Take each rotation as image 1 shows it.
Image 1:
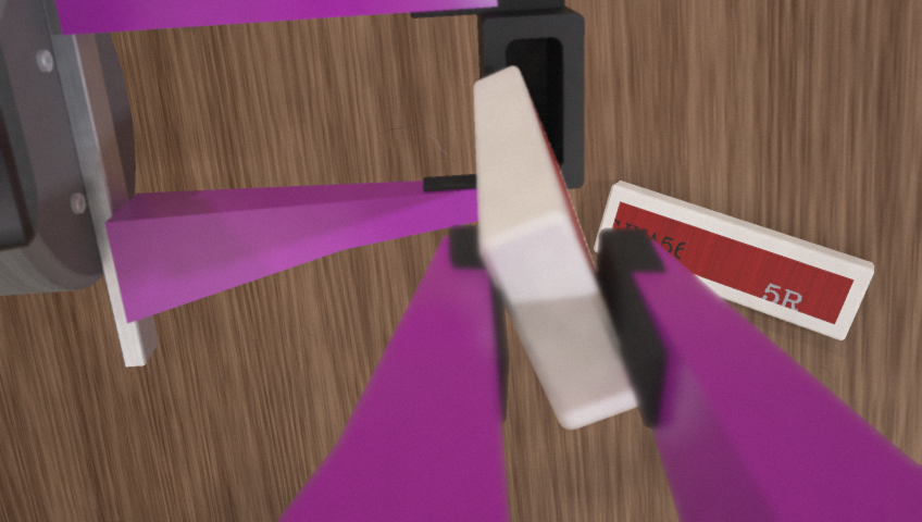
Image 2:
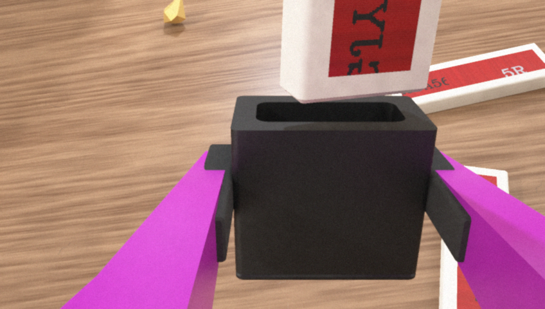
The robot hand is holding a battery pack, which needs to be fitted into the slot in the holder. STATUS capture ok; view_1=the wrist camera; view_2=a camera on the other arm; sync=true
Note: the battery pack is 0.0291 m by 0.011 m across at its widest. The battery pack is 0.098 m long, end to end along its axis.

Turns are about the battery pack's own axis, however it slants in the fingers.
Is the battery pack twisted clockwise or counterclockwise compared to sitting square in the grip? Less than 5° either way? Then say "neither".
Counterclockwise
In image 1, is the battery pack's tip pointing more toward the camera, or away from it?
Away
